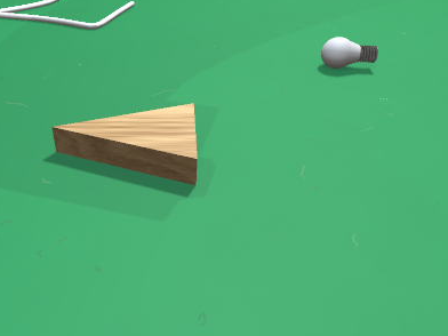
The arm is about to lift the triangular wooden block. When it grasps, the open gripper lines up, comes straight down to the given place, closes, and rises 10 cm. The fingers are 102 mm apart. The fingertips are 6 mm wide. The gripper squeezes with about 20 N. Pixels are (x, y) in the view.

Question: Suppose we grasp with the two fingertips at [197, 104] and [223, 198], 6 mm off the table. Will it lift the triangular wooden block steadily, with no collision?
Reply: No
